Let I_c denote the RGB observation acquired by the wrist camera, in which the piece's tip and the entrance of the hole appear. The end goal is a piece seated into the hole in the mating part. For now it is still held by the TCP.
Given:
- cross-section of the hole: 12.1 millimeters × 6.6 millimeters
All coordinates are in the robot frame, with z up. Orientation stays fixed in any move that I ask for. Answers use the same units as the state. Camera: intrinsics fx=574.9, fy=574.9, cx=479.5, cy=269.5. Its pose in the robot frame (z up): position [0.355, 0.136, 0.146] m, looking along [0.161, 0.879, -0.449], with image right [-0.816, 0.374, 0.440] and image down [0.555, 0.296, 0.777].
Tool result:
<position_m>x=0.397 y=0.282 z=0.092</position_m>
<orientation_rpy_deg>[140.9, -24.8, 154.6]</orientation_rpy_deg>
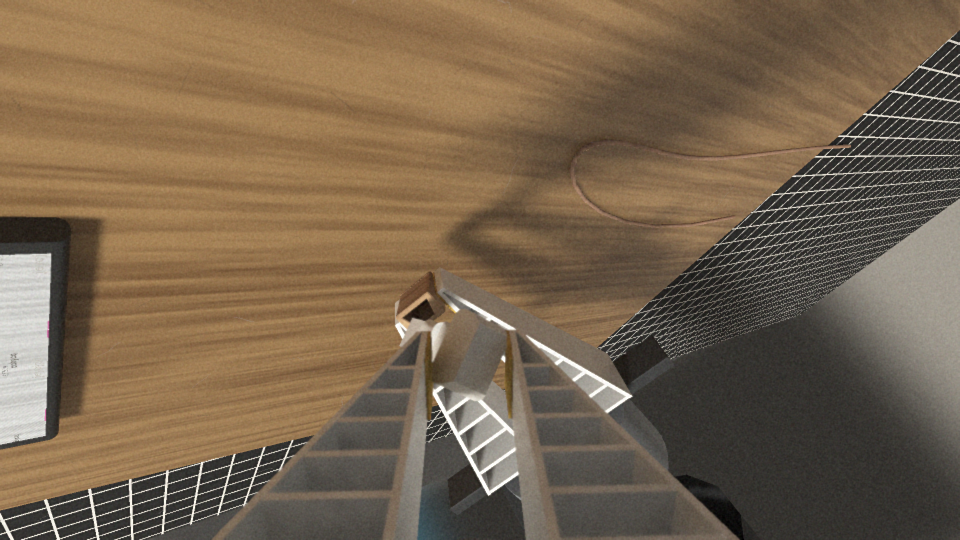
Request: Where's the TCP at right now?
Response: x=0.397 y=0.282 z=0.092
